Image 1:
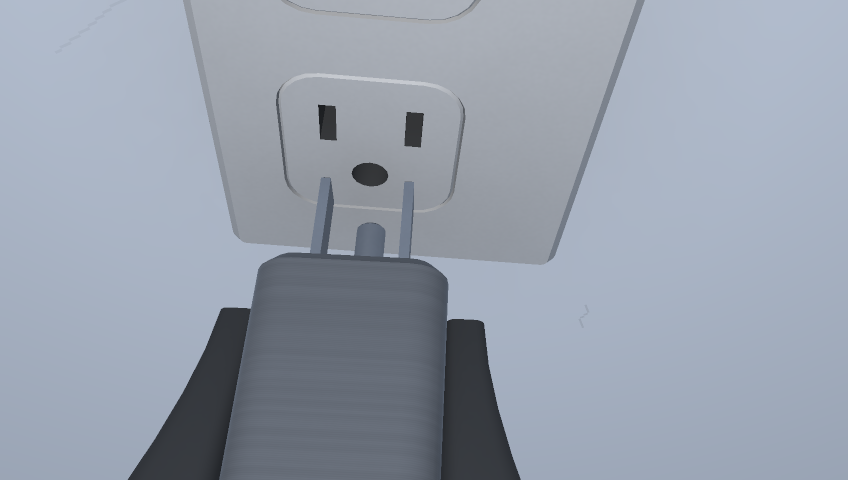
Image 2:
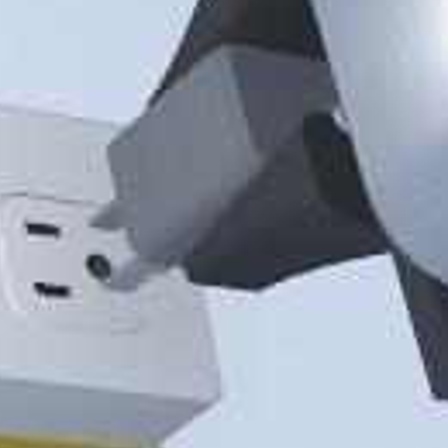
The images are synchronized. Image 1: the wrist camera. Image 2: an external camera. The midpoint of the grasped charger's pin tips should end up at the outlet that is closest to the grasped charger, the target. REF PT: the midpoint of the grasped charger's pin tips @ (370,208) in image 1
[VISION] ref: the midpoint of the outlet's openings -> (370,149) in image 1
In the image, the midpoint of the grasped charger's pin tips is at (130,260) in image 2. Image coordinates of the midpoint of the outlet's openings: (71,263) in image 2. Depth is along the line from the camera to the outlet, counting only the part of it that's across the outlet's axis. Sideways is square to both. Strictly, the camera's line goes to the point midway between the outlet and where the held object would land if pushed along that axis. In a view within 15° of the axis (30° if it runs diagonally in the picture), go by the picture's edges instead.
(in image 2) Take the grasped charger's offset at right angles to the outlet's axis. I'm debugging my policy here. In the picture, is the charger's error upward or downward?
Downward
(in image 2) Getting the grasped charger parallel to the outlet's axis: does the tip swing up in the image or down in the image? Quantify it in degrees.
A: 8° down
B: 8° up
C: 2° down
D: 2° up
C
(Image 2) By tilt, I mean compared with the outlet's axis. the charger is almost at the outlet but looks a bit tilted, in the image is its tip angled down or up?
its tip is angled up.
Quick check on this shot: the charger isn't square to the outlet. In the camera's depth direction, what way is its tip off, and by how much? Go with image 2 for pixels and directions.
Toward the camera, 2°
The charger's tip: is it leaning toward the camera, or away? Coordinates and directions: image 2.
toward
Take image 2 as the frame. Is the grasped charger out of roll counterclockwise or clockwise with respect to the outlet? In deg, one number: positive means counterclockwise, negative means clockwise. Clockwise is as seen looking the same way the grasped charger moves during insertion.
3
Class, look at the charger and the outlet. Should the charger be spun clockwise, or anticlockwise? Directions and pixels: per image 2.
clockwise
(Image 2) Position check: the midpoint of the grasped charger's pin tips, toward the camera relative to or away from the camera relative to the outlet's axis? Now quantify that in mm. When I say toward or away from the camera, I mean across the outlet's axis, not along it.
Away, 8 mm
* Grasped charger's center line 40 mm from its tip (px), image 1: (344,453)
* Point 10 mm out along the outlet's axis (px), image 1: (364,201)
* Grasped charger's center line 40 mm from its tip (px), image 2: (268,151)
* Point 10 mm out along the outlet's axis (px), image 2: (100,236)
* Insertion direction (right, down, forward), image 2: [-0.37, 0.45, 0.81]
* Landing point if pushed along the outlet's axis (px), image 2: (121,268)
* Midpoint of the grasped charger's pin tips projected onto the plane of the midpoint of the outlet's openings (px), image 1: (371,193)
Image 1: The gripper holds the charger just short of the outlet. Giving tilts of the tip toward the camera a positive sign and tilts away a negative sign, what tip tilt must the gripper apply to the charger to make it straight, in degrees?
-3°
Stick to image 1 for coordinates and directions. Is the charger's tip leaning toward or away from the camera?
It's leaning toward the camera.
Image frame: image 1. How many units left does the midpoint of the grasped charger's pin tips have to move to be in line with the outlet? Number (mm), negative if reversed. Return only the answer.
1
